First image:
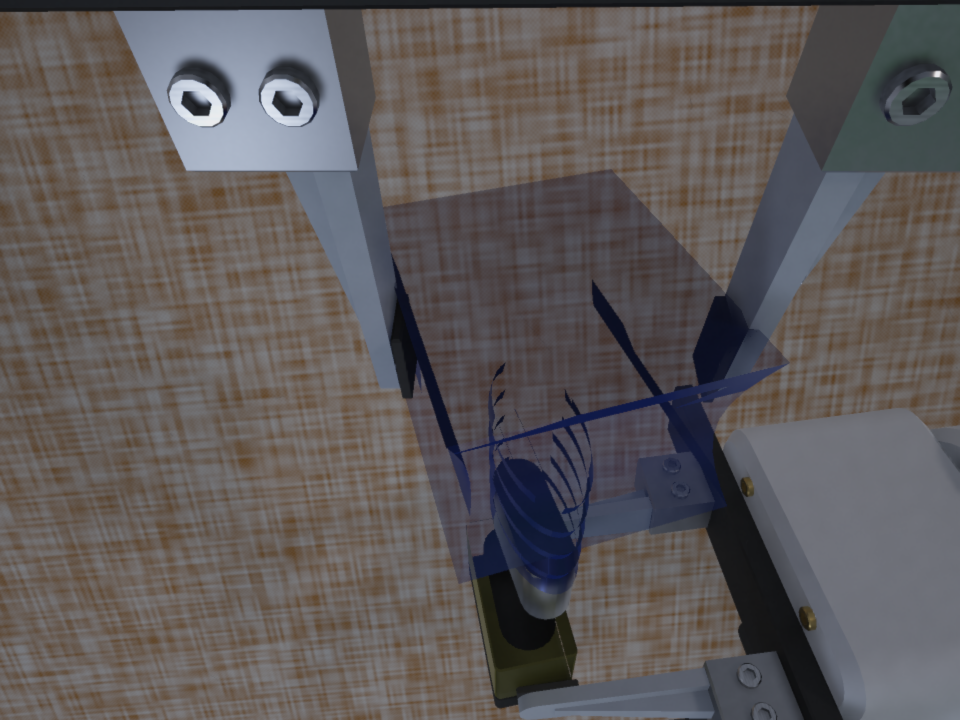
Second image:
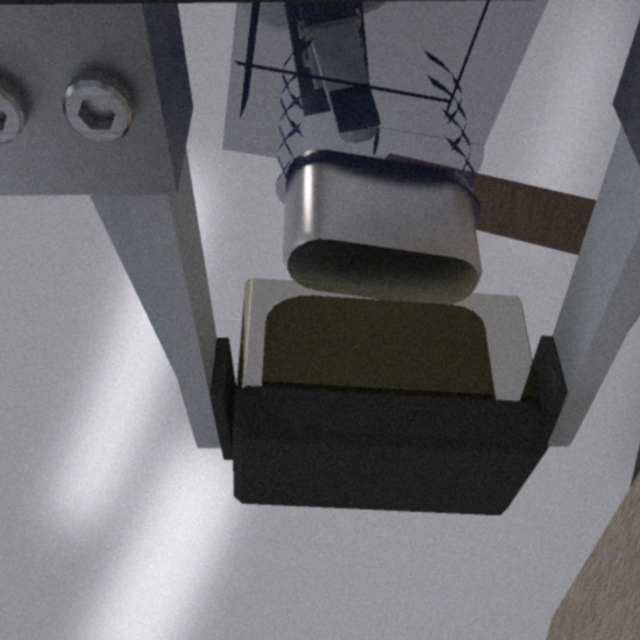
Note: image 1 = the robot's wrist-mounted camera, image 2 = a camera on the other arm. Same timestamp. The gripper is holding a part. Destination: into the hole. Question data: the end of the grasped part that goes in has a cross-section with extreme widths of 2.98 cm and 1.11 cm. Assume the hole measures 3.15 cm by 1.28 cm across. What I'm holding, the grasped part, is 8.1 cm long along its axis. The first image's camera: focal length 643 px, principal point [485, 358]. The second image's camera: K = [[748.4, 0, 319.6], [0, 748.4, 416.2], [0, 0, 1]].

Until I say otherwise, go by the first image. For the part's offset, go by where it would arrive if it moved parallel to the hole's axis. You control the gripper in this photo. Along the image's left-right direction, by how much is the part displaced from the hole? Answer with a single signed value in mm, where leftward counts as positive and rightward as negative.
-2.5 mm
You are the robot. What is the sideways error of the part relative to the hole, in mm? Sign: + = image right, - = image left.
+2.5 mm
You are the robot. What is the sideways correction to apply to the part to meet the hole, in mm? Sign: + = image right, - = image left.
-2.5 mm
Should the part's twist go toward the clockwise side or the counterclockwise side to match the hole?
clockwise
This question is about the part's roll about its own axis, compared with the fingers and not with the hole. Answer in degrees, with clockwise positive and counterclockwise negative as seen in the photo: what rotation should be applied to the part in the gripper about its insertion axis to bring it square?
+18.6°
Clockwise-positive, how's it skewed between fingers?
-18.6°
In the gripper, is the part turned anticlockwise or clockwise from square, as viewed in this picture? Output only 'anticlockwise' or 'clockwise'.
anticlockwise
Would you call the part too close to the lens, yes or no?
No
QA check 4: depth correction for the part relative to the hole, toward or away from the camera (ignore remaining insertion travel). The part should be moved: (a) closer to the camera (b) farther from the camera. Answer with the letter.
a
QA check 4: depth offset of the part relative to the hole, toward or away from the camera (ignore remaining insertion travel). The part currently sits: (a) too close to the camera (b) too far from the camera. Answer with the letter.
b
